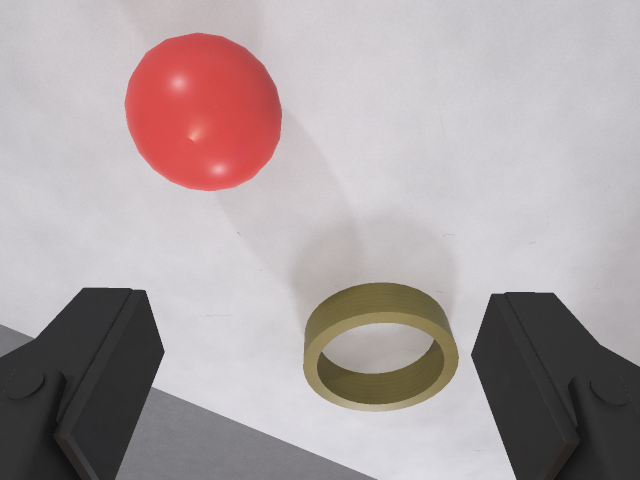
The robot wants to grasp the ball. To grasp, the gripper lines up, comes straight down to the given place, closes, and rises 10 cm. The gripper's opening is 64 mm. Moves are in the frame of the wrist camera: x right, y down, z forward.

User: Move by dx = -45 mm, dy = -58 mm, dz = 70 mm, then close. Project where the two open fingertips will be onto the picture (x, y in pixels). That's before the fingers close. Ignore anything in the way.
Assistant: [109, 125] and [283, 127]

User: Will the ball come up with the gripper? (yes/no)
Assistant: yes

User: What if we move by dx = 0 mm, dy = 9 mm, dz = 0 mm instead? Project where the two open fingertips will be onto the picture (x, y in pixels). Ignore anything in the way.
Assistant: [156, 369] and [479, 372]

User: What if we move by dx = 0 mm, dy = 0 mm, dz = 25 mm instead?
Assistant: [194, 302] and [442, 305]

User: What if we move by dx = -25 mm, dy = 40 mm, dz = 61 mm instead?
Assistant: [156, 402] and [340, 403]

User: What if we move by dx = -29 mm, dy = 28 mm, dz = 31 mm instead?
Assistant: [93, 403] and [328, 405]

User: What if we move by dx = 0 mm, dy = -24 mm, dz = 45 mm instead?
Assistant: [214, 214] and [422, 216]

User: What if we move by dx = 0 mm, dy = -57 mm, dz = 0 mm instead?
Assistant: [156, 35] and [479, 39]
